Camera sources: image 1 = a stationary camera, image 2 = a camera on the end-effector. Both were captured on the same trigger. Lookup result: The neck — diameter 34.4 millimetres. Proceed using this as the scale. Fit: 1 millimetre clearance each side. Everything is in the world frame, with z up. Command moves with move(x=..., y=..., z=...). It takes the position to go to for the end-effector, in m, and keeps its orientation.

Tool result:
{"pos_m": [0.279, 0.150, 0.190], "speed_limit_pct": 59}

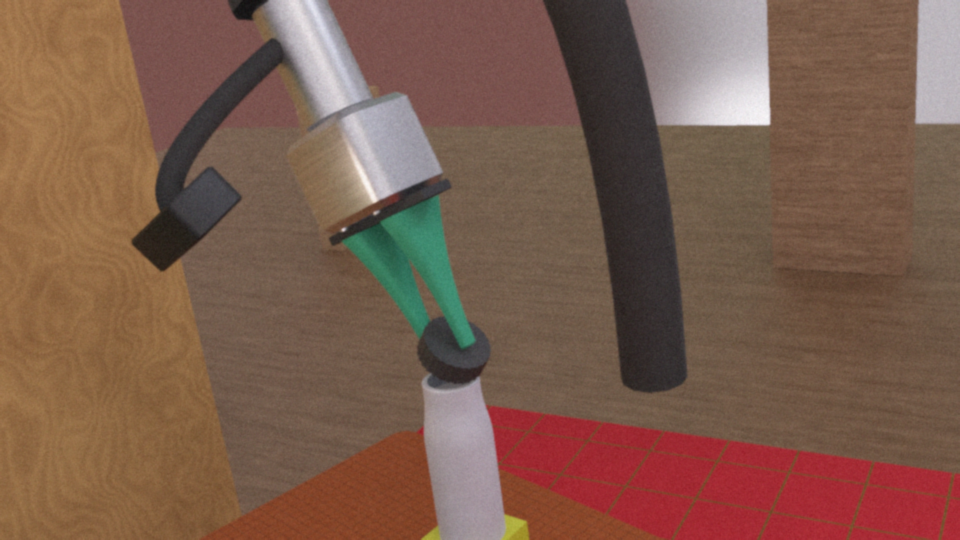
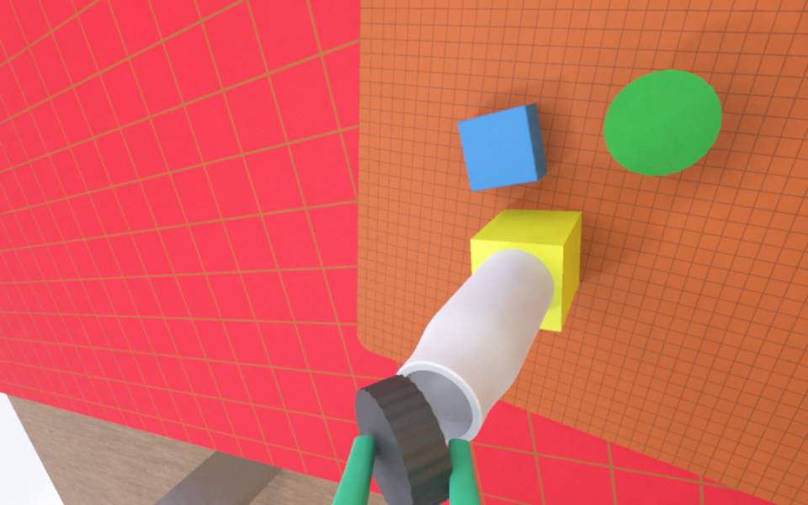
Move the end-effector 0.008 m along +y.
move(x=0.279, y=0.158, z=0.190)
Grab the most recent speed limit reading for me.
59%
